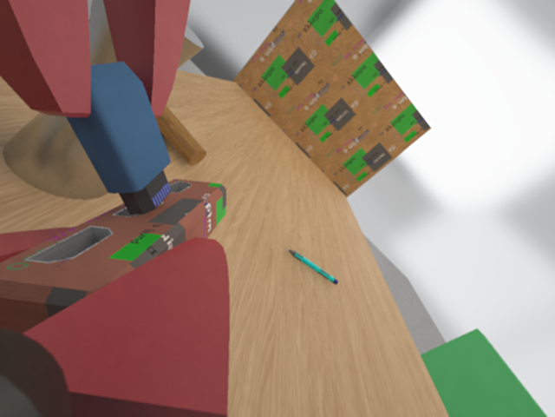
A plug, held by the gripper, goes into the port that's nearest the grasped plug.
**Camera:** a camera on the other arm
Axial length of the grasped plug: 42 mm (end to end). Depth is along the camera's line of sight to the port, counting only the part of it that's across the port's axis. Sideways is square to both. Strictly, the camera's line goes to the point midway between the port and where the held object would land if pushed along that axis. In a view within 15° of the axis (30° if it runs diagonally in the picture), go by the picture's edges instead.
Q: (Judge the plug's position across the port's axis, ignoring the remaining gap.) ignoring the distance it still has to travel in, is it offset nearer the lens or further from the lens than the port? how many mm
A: nearer the lens, 2.4 mm
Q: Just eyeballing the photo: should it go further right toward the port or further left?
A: It should go further left.
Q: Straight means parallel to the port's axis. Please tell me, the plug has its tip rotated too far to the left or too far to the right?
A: Too far to the right.
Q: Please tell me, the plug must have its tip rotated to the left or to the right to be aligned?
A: To the left.
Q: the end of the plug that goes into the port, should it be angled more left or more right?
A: left
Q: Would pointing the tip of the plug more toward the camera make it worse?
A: No
